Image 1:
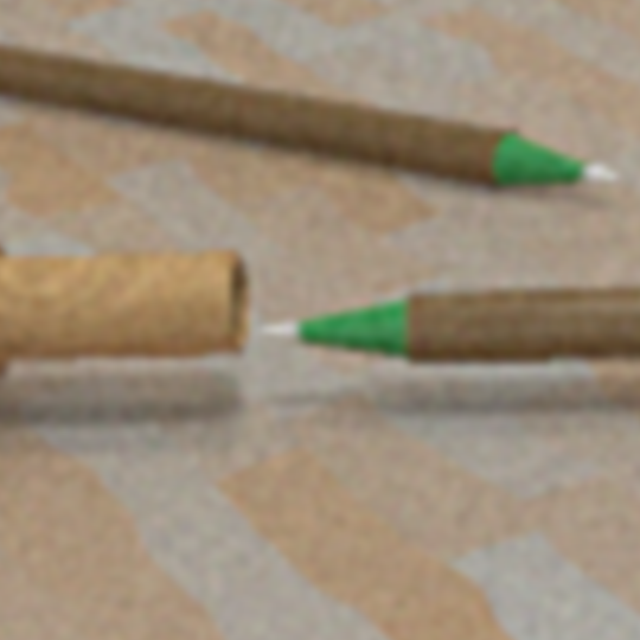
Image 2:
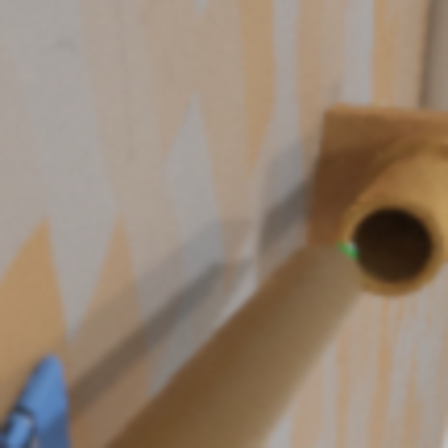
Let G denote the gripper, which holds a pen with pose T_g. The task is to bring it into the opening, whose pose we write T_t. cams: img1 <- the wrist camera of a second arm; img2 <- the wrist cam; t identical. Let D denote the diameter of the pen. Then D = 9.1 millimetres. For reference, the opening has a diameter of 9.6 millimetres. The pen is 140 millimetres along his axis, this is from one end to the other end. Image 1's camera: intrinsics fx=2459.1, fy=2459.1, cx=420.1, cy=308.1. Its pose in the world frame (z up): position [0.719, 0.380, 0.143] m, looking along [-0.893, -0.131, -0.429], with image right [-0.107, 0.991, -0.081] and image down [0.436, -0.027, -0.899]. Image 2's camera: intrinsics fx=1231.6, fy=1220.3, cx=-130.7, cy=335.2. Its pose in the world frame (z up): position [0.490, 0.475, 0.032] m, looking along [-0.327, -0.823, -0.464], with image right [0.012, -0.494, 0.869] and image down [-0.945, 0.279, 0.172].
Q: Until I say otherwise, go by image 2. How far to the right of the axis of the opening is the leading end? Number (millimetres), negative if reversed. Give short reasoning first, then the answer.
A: Leading end at [349, 247], opening at [389, 246]
Gap along the axis ≈ 2.0 mm
Pushed straight in, it lands at [352, 243]
Its miss has a component of 37.2 px to the left
Scale that way ≈ 8.74 px/mm
Offset = 37.2 / 8.74 = 4.3 mm
So: -4.3
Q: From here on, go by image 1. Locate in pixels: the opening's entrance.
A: [240, 302]
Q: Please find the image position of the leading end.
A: [260, 333]
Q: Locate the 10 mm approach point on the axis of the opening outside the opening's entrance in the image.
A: [320, 300]
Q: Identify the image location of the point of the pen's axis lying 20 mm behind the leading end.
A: [421, 328]
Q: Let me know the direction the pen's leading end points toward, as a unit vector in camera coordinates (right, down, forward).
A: [-0.99, 0.03, 0.13]
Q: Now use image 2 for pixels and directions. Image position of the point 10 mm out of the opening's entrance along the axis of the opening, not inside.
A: [376, 265]
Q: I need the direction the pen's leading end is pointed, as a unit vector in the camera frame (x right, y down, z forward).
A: [0.49, -0.28, 0.82]
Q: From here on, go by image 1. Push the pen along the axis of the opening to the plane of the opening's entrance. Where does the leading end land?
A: [244, 333]
